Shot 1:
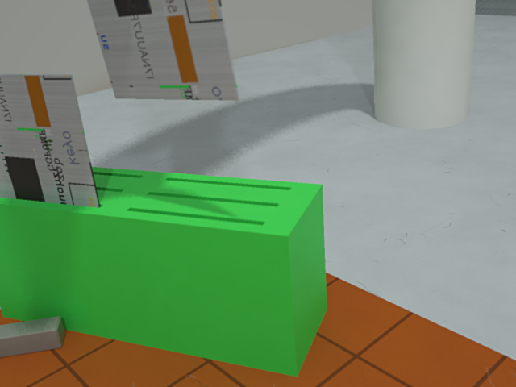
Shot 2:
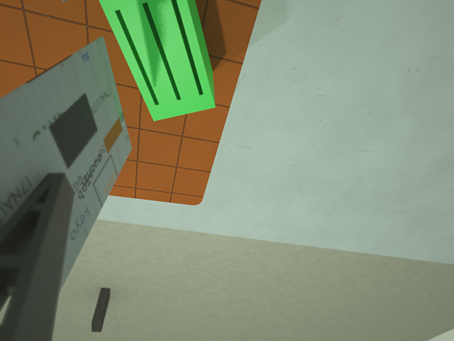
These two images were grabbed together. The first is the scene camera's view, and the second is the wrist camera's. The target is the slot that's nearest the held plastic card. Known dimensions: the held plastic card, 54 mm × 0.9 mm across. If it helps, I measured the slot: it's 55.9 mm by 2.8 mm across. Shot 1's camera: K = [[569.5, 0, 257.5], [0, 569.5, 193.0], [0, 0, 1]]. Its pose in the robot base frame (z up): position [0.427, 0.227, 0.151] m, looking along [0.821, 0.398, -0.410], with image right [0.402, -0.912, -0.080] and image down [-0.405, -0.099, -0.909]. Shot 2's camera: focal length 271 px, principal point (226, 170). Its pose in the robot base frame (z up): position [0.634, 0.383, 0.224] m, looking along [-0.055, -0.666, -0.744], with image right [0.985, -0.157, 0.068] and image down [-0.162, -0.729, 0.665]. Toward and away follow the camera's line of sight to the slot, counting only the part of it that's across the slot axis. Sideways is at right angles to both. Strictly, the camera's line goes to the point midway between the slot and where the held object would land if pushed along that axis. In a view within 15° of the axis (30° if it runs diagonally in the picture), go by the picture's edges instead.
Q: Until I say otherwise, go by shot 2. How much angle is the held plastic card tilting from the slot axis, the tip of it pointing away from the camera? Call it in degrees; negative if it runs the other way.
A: +1

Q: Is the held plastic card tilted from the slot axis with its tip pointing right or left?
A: right

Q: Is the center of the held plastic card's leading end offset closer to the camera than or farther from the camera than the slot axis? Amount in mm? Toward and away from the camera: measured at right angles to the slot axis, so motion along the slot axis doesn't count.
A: farther, 1.6 mm

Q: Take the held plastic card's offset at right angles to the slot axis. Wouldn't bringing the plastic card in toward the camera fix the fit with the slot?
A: Yes

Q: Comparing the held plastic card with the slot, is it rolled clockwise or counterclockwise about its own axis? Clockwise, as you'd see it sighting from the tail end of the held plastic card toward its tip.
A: clockwise

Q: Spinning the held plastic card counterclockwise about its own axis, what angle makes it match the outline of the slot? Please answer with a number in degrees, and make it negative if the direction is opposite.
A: +12

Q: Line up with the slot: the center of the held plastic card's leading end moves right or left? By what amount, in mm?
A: right, 1.5 mm

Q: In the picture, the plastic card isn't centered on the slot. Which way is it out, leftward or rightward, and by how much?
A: Leftward, 1.5 mm
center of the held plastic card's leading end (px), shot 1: (172, 99)
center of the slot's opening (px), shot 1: (192, 216)
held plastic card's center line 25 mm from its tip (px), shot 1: (153, 22)
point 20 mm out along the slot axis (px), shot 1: (185, 165)
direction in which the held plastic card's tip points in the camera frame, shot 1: [0.17, 0.89, 0.42]
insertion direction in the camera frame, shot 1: [0.08, 0.91, 0.41]
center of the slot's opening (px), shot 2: (139, 63)
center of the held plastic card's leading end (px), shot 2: (118, 99)
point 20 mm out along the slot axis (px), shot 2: (133, 76)
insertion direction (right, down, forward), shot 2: [-0.07, -0.66, 0.74]
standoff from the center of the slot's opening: 44.3 mm
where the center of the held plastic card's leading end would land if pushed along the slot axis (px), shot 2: (136, 63)
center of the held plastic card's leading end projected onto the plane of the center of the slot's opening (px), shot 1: (190, 218)
